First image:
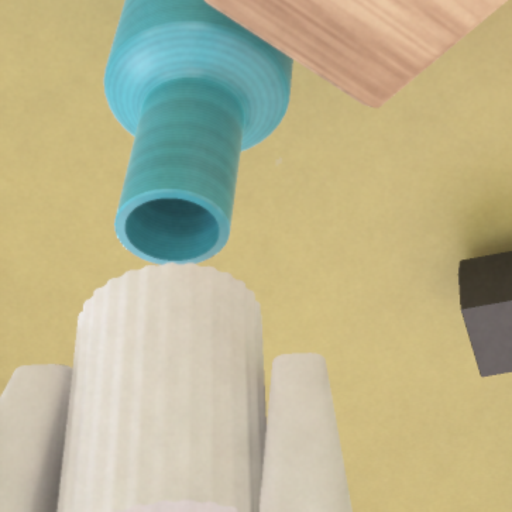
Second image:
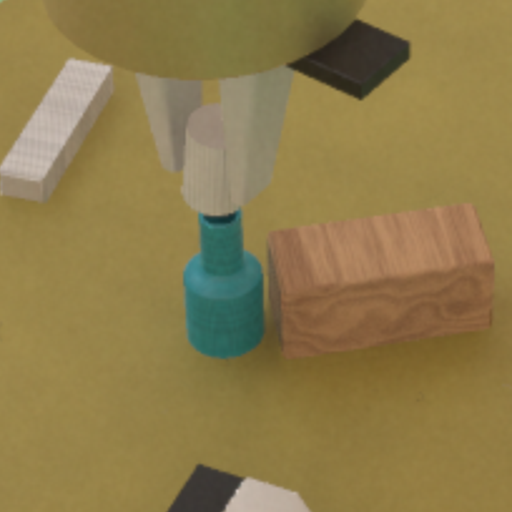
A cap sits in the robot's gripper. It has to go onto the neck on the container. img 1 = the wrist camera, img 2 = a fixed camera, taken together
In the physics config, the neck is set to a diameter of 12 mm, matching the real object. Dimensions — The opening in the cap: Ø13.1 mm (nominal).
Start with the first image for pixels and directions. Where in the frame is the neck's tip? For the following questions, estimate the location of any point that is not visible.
(172, 230)
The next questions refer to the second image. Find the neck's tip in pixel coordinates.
(220, 213)
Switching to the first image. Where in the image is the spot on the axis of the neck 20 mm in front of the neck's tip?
(142, 392)
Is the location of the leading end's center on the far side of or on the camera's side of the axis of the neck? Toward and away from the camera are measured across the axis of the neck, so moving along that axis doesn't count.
Far side
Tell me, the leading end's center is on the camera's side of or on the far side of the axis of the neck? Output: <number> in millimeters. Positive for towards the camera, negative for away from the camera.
-2.4
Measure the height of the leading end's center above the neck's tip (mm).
10.0
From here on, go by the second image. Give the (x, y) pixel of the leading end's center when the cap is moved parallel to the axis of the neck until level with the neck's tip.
(216, 219)
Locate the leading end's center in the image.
(215, 192)
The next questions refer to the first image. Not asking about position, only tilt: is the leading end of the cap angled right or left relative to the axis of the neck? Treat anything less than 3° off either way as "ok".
Left
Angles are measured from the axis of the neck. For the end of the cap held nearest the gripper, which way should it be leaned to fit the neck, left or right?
left
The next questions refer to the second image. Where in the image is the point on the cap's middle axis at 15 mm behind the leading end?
(218, 152)
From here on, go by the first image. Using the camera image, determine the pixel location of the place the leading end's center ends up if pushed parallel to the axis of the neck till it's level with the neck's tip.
(184, 247)
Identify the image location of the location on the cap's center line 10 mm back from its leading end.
(168, 407)
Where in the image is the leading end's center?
(171, 322)
